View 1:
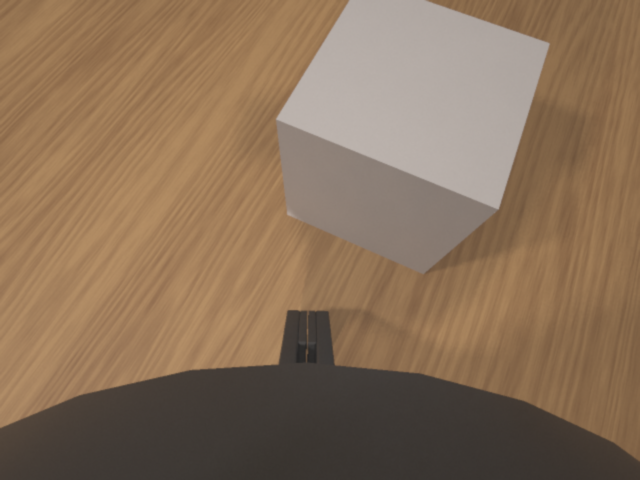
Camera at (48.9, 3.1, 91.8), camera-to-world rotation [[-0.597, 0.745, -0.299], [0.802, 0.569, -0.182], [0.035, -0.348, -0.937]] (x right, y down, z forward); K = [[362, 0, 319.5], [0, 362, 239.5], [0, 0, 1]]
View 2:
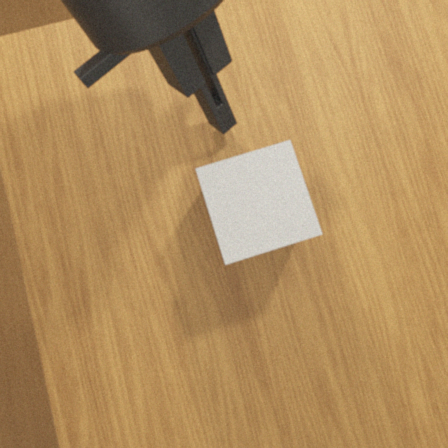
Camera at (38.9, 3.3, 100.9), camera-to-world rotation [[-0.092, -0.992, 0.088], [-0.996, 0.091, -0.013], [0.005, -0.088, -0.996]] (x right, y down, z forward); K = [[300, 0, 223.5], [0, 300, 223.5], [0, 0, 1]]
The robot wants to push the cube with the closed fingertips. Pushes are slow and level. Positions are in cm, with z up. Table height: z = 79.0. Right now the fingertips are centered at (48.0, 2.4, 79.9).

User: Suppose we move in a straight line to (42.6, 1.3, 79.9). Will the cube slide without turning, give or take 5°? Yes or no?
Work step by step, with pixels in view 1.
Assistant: The push goes from (307, 339) to (372, 198).
In view 1, it goes mostly up.
The center of mass is at (396, 143). Projected to the push's height, it's at (384, 173).
The push's line passes through the center of mass.
Pushing up, through the center of mass, slides it with almost no turn.
Answer: Yes
